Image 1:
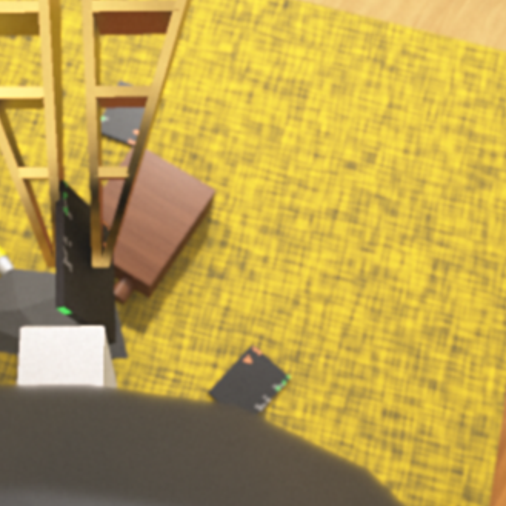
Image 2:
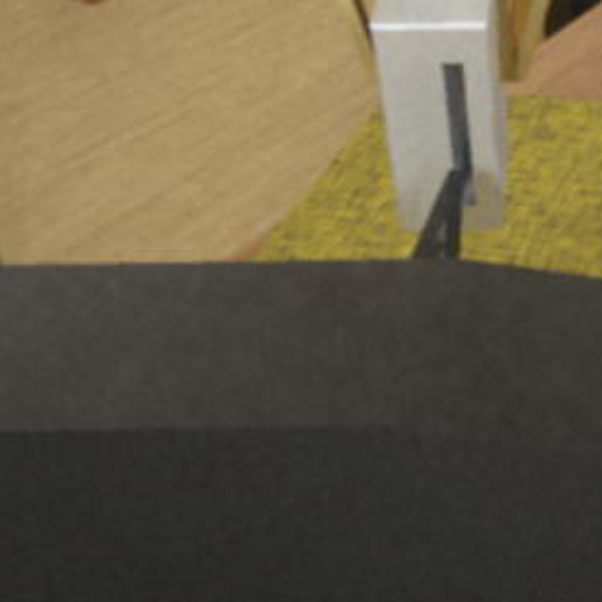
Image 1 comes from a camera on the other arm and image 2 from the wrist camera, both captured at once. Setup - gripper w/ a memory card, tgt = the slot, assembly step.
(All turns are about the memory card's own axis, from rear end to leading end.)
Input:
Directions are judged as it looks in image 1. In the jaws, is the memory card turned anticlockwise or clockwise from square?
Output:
Anticlockwise
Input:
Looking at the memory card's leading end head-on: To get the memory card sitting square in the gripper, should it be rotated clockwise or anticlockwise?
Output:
Clockwise
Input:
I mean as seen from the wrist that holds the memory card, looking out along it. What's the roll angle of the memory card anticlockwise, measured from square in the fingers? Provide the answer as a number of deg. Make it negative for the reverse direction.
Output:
-24
